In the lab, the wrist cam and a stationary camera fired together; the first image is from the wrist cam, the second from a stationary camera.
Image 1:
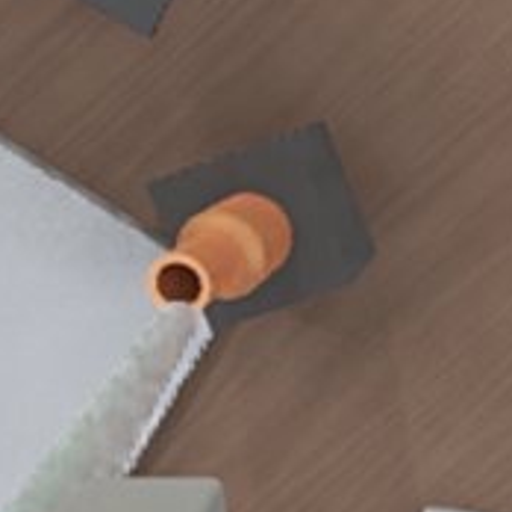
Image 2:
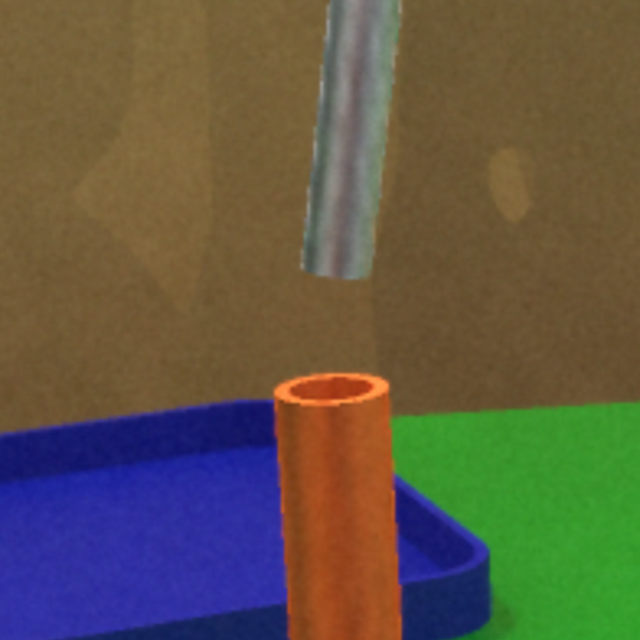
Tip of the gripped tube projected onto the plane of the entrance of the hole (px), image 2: (343, 401)
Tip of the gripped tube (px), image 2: (335, 270)
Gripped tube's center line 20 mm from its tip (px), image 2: (361, 40)
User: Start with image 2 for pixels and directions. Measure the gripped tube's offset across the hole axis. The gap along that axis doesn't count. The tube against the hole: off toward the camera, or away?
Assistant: toward the camera
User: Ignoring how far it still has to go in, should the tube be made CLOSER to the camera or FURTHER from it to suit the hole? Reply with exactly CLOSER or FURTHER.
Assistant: FURTHER
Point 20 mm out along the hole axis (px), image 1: (150, 304)
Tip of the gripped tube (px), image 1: (179, 320)
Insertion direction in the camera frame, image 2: [0.06, 0.96, 0.27]
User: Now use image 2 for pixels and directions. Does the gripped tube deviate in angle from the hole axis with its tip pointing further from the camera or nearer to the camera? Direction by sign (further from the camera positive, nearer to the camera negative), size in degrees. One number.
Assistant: -1
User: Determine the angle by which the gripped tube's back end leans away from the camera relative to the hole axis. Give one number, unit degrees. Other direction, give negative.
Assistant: +1
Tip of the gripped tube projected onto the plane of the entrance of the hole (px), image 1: (195, 307)
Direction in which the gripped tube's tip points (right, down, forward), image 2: [-0.10, 0.96, 0.26]
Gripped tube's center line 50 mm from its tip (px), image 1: (151, 363)
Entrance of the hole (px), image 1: (178, 284)
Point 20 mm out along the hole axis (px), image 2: (318, 169)
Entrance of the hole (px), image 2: (331, 388)
